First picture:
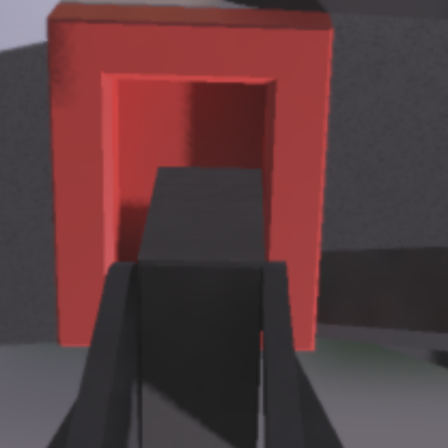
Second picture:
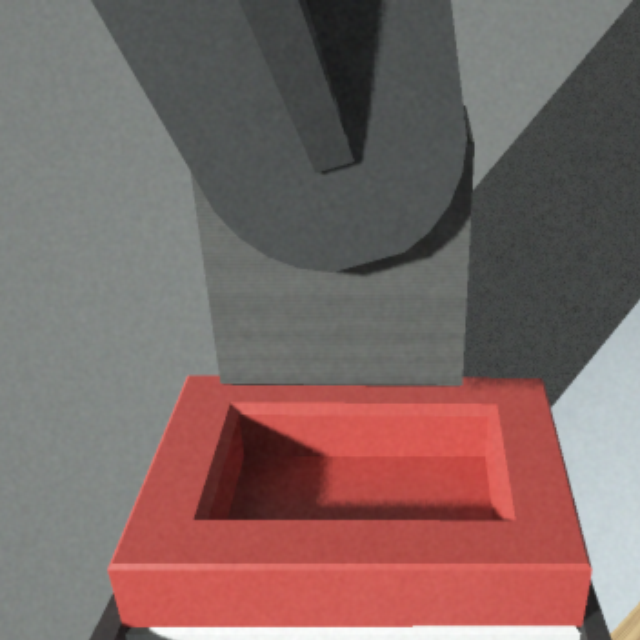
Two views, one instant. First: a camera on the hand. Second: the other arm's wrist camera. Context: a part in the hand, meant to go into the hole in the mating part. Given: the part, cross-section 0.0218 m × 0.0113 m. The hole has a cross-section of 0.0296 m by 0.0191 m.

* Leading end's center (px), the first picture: (208, 255)
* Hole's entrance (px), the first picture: (187, 195)
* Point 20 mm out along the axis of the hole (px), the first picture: (177, 273)
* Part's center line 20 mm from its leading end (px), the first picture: (200, 355)
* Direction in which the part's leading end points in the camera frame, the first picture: [-0.02, -0.32, 0.95]
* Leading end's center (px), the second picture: (345, 356)
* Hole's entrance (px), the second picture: (360, 456)
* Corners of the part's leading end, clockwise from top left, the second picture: (241, 328), (456, 329), (462, 388), (221, 387)
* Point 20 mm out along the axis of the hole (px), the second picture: (355, 286)
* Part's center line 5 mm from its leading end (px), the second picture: (343, 309)
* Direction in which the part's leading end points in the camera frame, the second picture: [-0.02, 0.82, 0.58]
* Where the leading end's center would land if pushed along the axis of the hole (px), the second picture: (350, 473)
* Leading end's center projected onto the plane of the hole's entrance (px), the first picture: (212, 202)
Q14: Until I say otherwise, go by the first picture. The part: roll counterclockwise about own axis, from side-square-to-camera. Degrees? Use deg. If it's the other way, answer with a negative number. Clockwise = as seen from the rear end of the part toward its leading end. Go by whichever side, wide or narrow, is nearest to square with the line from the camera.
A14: 3
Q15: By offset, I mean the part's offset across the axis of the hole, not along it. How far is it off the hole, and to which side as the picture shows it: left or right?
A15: 3.2 mm to the right
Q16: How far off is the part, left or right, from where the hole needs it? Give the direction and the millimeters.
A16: 3.2 mm right
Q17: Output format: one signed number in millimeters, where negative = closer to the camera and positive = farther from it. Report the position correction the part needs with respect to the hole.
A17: -0.6
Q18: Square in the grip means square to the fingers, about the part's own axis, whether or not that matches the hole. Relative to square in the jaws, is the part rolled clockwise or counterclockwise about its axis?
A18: Clockwise
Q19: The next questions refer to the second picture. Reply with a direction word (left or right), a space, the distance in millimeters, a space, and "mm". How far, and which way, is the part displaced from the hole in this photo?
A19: left 1.1 mm
